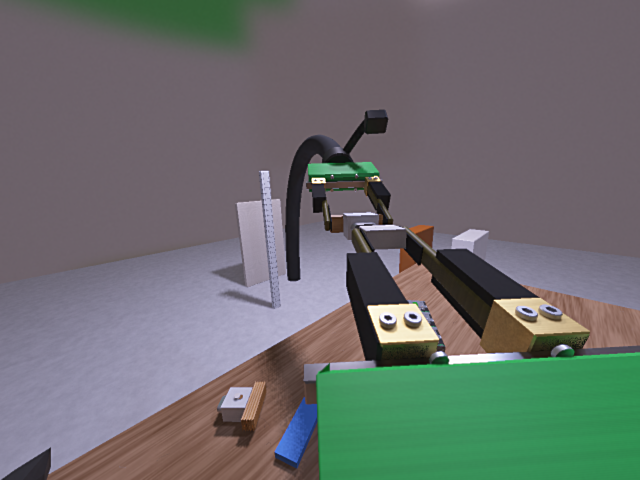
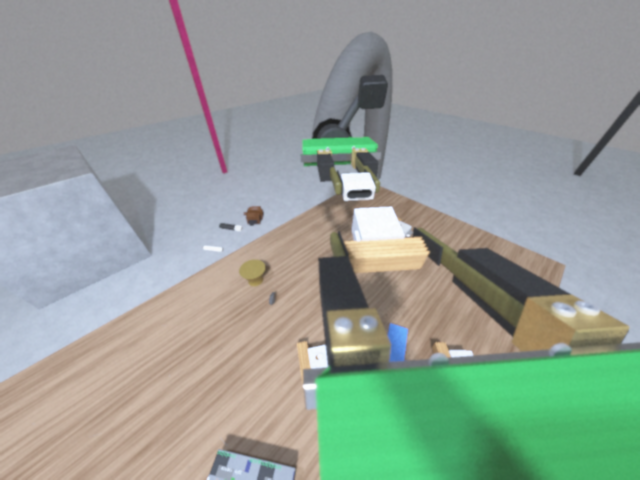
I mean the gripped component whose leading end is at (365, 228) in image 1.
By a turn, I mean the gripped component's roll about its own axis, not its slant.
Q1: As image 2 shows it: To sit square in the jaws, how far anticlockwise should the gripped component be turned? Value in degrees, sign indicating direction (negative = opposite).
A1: 0
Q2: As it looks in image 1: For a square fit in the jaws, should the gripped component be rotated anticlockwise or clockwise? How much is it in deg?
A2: 0 degrees
